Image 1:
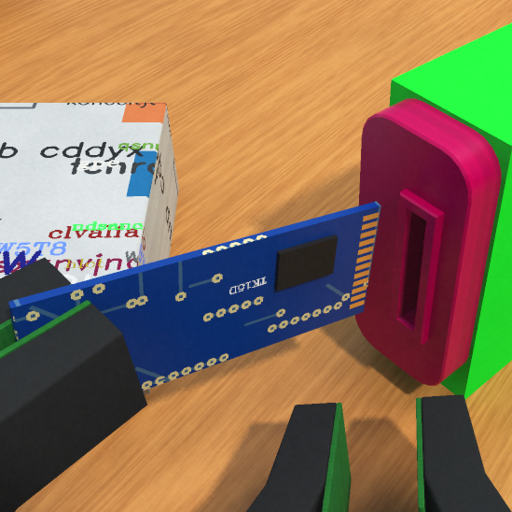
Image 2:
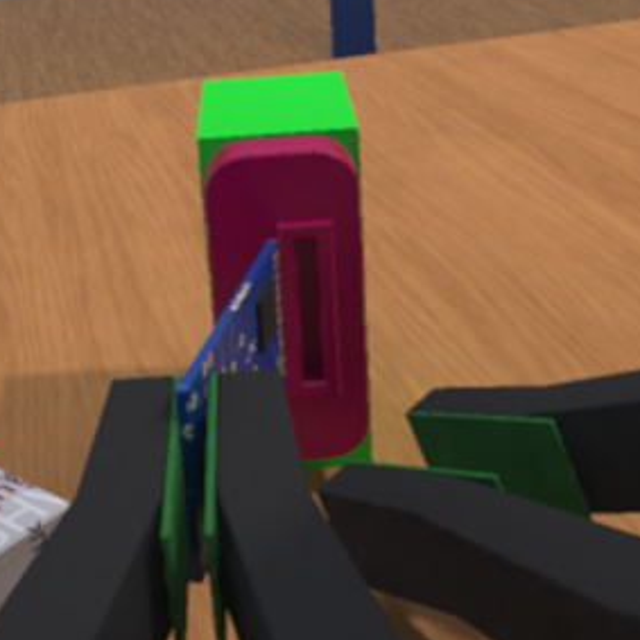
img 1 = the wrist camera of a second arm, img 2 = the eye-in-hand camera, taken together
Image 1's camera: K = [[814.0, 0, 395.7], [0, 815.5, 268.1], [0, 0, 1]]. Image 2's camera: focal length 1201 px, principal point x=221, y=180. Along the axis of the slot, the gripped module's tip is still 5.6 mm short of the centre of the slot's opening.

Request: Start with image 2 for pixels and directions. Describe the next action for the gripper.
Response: Tilt the gripped module's tail end 11° right and 7° away from the camera, pivoting on its tip. Shift the gripped module 0.0060 m right and 0.0034 m away from the camera. Then push it straight in.
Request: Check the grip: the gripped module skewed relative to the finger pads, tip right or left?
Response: right
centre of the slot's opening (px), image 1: x=410, y=273
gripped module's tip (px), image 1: x=370, y=259
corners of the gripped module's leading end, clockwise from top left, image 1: x=377, y=201, x=381, y=205, x=364, y=311, x=359, y=307
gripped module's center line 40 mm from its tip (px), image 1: x=180, y=319
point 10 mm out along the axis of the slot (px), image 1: x=375, y=297
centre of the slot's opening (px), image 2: x=310, y=313
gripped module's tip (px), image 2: x=276, y=312
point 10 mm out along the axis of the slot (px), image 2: x=313, y=338
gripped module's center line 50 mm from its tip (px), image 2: x=216, y=434
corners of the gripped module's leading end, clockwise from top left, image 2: x=268, y=240, x=277, y=240, x=285, y=382, x=276, y=382
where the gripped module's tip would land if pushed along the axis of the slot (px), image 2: x=276, y=299
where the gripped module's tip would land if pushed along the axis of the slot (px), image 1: x=389, y=246
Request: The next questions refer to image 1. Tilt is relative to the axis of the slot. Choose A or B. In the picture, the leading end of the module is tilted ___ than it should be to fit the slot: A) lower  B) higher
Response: A
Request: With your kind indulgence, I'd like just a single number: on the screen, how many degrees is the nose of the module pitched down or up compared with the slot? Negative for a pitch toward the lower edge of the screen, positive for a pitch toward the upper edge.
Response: -13°
